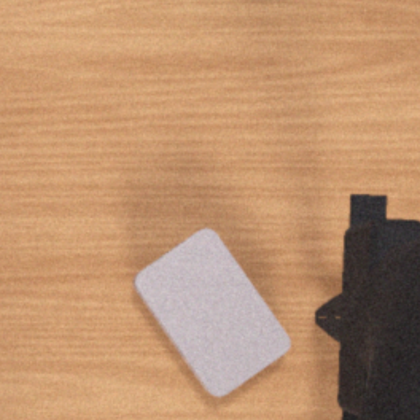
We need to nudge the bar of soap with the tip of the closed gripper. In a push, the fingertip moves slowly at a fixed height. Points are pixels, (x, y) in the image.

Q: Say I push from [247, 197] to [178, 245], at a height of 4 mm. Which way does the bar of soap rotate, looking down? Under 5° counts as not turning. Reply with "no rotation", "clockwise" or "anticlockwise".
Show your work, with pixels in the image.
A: In the image, it goes mostly left.
The center of mass is at [210, 312].
The push's line passes above the center of mass.
Pushing left, above the center of mass, turns it counterclockwise.
Answer: anticlockwise
